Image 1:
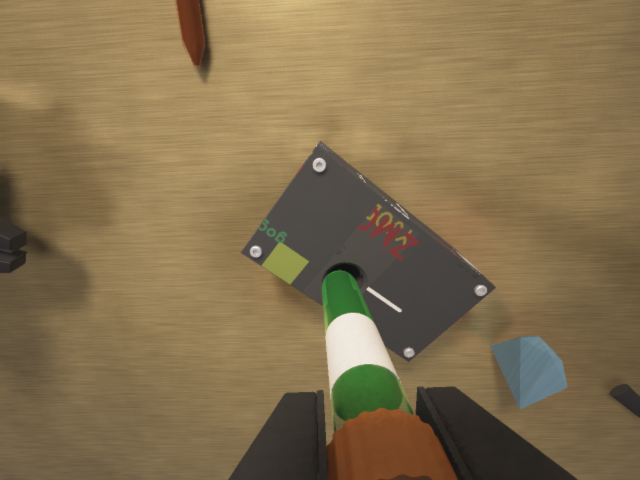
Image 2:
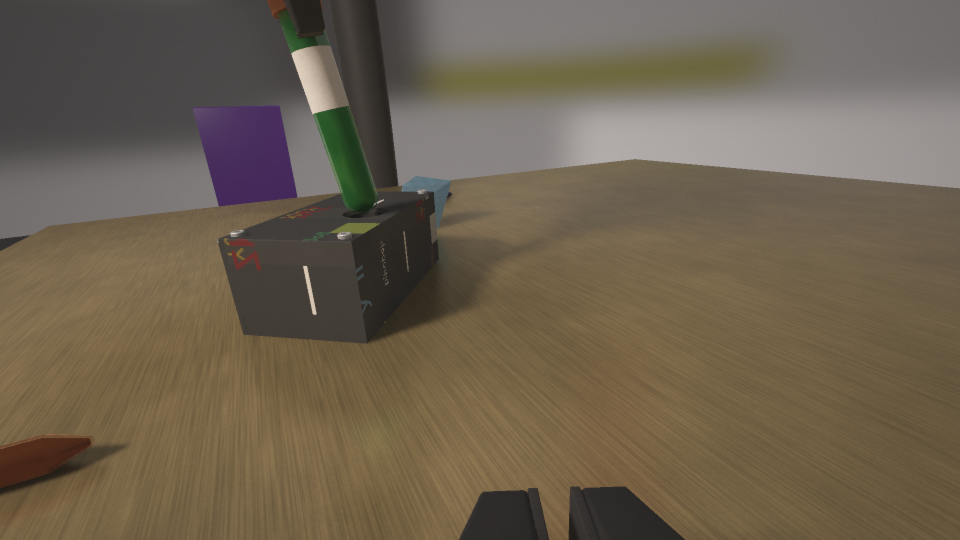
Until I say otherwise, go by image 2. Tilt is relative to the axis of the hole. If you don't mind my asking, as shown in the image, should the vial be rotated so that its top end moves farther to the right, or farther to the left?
Its top end should move 10° farther to the right.
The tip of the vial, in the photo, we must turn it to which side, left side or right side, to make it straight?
left
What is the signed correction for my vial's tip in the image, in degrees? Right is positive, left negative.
-10°
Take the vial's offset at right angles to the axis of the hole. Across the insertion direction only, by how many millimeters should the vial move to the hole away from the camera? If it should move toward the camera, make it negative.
+3.3 mm
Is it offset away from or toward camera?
Toward
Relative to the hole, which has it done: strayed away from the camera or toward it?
toward
